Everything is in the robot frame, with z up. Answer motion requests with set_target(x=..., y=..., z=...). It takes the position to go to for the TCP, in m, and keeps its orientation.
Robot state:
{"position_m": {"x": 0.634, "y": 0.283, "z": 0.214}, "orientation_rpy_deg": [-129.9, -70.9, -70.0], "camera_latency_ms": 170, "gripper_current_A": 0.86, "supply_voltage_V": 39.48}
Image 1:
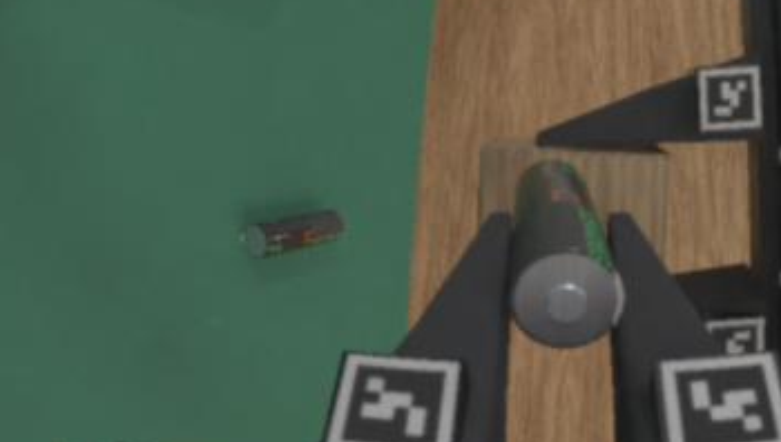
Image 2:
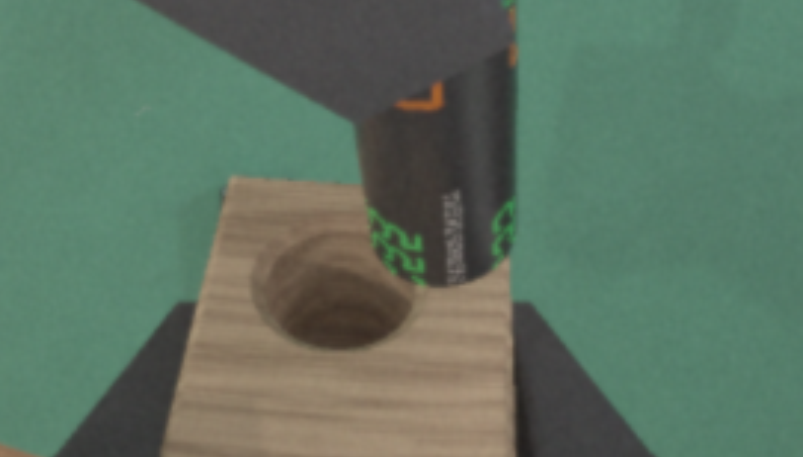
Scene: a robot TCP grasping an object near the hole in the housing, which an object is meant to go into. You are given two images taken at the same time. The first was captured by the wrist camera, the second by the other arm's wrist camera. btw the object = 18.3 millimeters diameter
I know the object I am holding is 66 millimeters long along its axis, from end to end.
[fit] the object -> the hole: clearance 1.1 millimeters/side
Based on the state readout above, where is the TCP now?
{"x": 0.634, "y": 0.283, "z": 0.214}
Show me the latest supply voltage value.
39.48 V
